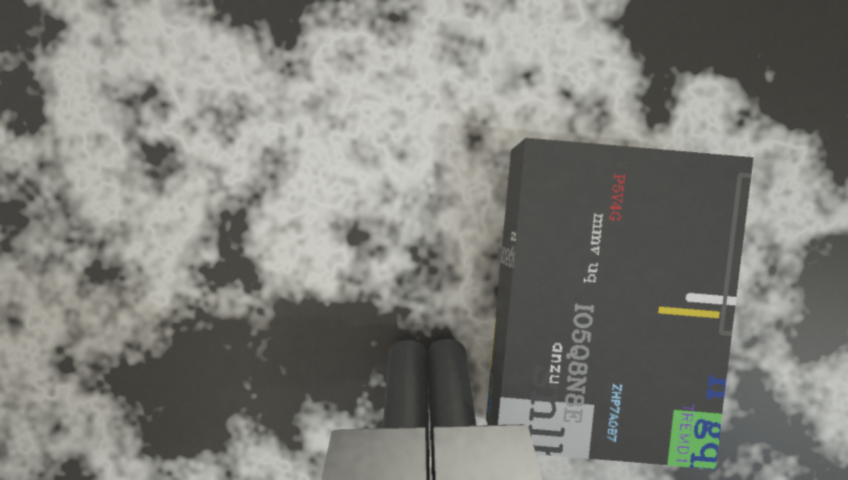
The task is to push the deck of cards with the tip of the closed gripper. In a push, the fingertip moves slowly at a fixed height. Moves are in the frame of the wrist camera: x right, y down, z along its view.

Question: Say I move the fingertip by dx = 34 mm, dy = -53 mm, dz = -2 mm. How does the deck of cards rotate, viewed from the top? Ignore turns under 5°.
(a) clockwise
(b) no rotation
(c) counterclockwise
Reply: a
